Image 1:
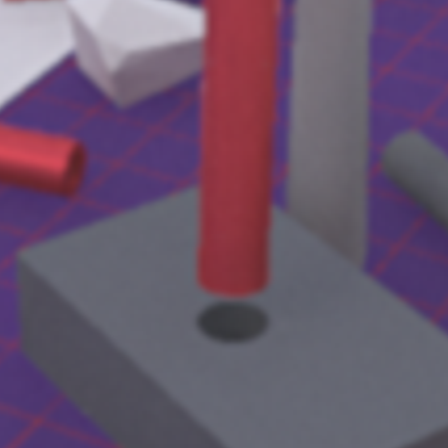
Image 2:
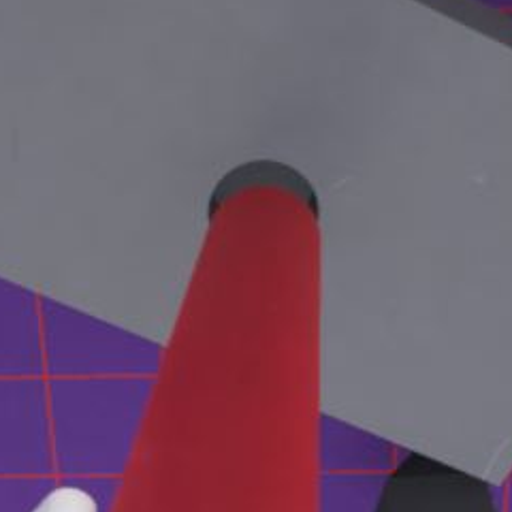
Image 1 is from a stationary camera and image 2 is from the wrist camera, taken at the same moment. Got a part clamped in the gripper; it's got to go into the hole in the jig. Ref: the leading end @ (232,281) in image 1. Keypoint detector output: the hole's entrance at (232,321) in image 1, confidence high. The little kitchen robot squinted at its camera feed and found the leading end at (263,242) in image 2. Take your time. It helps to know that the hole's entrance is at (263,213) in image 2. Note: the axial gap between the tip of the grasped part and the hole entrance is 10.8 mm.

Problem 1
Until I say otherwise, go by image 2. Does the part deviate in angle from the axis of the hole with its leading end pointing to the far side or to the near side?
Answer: Far side

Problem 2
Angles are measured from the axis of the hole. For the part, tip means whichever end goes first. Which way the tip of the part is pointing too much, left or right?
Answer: It points too much to the right.

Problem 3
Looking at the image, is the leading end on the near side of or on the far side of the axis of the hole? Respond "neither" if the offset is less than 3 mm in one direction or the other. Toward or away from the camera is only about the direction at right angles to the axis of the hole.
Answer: neither

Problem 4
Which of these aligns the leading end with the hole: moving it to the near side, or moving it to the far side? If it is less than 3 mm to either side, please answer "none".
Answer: none
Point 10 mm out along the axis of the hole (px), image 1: (233,284)
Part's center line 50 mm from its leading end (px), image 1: (239,64)
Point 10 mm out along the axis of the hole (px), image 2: (264,240)
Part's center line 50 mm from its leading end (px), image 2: (242,365)
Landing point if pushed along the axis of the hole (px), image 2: (262,213)
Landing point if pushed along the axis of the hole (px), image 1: (232,321)
